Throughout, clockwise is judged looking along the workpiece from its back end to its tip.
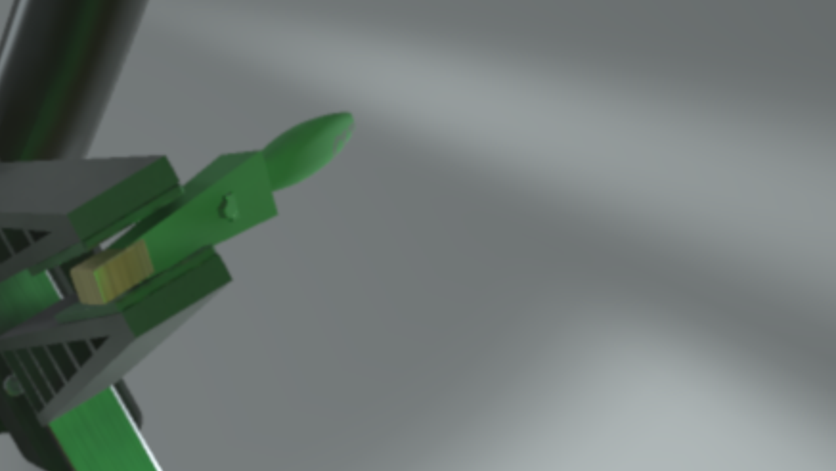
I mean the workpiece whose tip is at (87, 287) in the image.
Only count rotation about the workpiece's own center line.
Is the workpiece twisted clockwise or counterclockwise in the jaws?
Counterclockwise

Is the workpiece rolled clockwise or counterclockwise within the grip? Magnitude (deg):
17.1° counterclockwise
